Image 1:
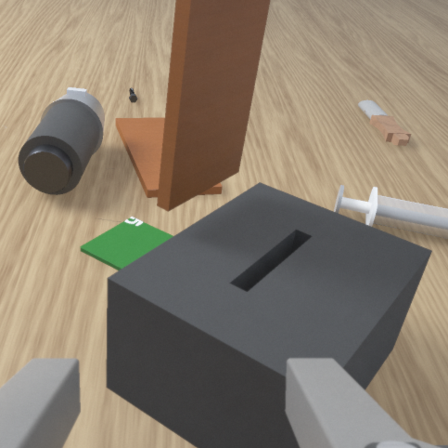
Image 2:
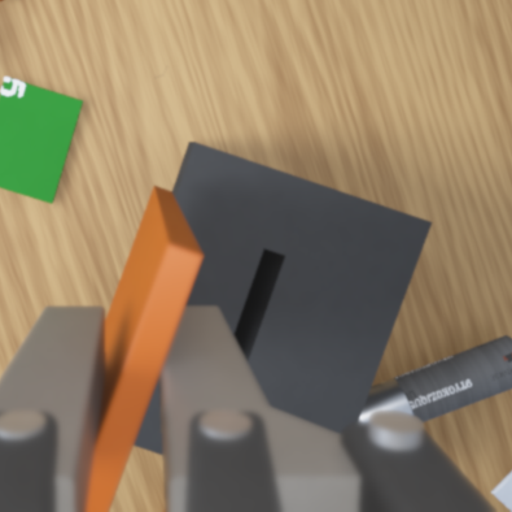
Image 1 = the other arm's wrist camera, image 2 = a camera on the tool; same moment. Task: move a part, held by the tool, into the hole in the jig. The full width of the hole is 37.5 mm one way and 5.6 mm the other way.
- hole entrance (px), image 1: (273, 257)
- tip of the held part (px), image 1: (200, 188)
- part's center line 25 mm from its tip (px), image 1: (211, 110)
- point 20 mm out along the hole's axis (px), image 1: (287, 194)
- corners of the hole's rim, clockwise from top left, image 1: (229, 283), (296, 229), (312, 236), (247, 292)
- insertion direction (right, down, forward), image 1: [-0.09, 0.81, 0.58]
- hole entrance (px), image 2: (249, 323)
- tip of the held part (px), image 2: (136, 260)
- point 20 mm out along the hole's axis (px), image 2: (260, 345)
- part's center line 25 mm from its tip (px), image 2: (136, 282)
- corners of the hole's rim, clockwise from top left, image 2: (264, 248), (285, 255), (235, 397), (214, 390)
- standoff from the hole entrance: 7.2 mm
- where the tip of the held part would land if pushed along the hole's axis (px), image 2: (137, 255)
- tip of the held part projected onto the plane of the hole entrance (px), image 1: (198, 209)
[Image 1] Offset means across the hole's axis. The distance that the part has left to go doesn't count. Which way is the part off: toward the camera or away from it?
Away from the camera, 21.2 mm.
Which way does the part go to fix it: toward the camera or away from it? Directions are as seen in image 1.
Toward the camera, 21.2 mm.
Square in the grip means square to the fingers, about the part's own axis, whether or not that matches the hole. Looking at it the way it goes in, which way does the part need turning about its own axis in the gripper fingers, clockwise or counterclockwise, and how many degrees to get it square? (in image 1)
20° counterclockwise
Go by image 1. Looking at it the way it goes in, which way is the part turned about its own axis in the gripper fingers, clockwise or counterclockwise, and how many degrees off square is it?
20° clockwise
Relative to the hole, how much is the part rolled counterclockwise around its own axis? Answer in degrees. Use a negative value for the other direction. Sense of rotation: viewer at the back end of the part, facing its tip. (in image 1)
-1
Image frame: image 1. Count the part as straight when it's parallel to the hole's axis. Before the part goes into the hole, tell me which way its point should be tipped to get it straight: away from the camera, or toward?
Toward
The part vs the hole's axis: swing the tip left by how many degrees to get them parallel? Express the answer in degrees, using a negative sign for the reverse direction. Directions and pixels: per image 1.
-2
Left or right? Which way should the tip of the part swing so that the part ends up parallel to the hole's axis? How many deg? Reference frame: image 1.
2° right
